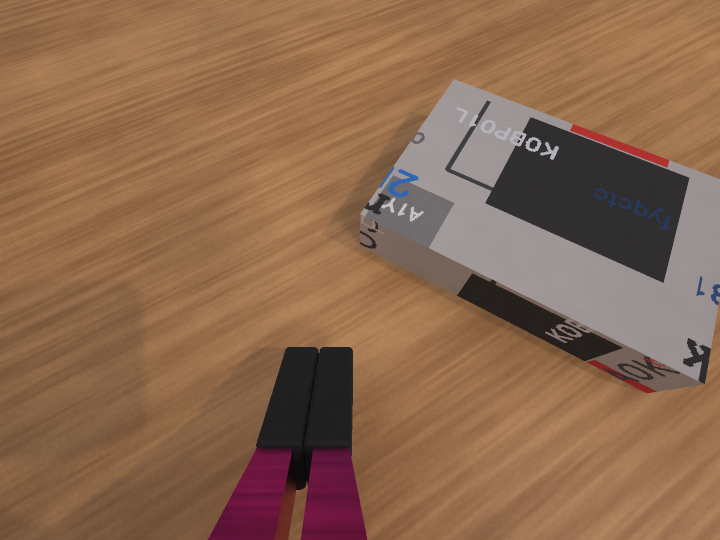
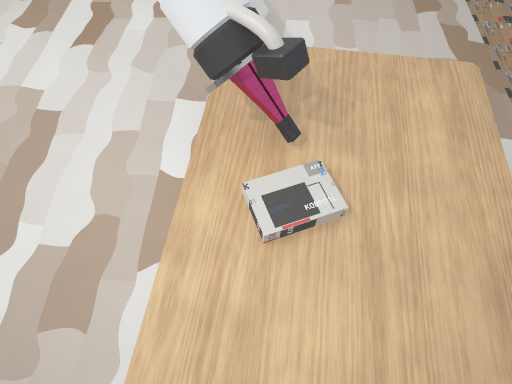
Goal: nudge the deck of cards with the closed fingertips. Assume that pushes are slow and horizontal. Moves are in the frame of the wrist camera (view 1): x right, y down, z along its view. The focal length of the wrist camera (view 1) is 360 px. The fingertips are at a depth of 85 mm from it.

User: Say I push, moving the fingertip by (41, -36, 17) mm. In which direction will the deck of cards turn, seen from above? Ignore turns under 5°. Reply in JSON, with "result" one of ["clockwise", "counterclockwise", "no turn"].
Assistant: {"result": "clockwise"}
